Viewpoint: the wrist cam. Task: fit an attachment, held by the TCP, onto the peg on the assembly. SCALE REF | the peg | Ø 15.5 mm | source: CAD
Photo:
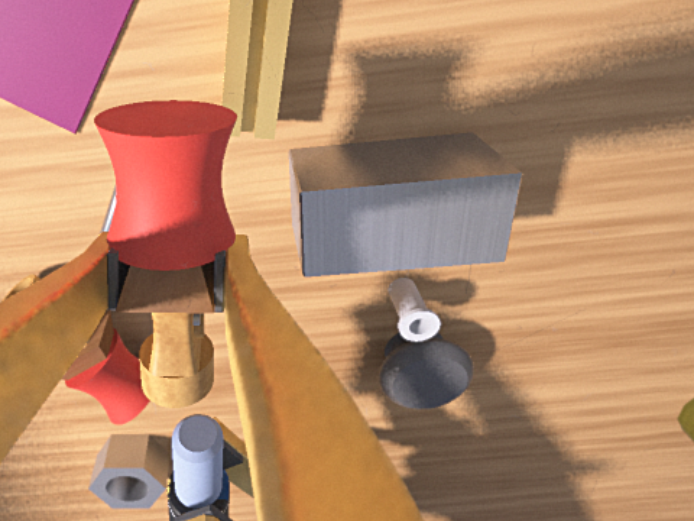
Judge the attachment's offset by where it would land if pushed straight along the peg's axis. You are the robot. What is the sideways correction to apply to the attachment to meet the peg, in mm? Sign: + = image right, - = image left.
+5 mm
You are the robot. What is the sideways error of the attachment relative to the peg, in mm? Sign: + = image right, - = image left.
-5 mm
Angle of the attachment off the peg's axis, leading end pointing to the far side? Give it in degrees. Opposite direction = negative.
-7.6
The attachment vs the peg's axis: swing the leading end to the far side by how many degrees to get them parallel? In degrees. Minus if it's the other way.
7.6
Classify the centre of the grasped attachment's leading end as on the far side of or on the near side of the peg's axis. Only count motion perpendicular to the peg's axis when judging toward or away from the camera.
Far side
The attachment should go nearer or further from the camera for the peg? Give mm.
Nearer, 7 mm.
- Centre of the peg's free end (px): (197, 433)
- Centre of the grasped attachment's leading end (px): (178, 379)
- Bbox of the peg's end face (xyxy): [178, 416, 216, 452]
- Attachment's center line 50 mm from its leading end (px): (171, 229)
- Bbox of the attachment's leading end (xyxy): [141, 354, 213, 408]
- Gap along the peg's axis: 17 mm
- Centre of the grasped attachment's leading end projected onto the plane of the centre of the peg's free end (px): (179, 414)
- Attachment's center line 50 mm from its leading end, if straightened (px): (171, 243)
